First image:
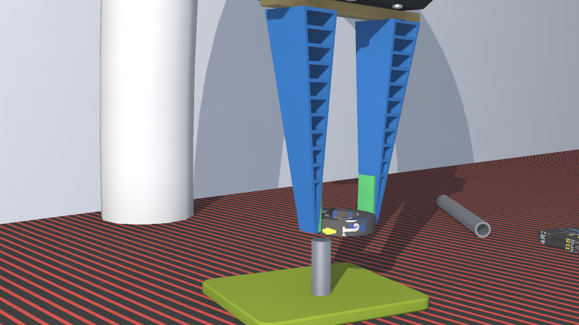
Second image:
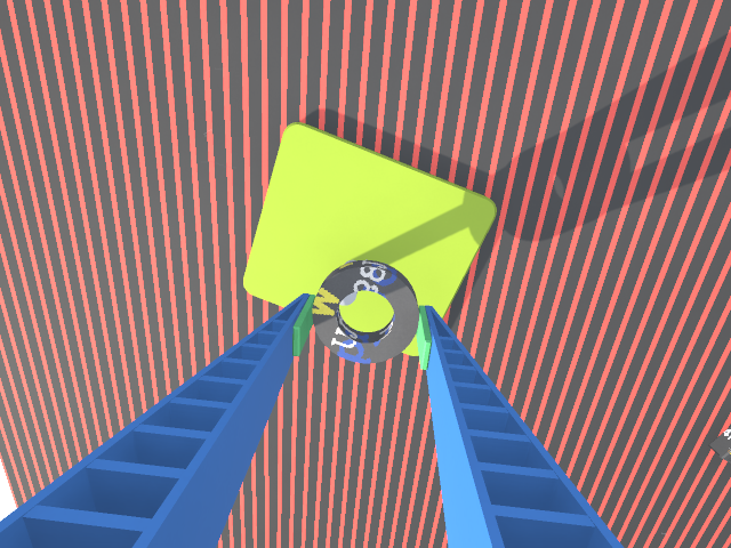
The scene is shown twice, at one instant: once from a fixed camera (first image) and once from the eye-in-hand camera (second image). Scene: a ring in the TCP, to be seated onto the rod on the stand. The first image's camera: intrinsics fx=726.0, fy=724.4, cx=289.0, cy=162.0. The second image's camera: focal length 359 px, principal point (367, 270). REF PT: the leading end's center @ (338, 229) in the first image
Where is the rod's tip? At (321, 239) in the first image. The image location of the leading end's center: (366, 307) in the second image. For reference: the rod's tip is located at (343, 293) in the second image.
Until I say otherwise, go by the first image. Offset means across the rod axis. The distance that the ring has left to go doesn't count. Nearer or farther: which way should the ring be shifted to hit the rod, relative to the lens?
Nearer

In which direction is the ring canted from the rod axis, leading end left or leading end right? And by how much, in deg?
1.3 degrees left
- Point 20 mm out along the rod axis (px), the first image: (321, 200)
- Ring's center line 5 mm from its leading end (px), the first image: (338, 219)
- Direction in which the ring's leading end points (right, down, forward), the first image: [-0.03, 1.00, 0.09]
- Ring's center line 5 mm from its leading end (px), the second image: (365, 313)
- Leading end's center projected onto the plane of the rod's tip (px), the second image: (367, 302)
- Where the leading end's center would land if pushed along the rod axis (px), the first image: (338, 237)

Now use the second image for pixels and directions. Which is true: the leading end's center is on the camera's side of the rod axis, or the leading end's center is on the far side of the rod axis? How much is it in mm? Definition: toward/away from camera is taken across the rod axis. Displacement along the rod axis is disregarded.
0.7 mm to the far side
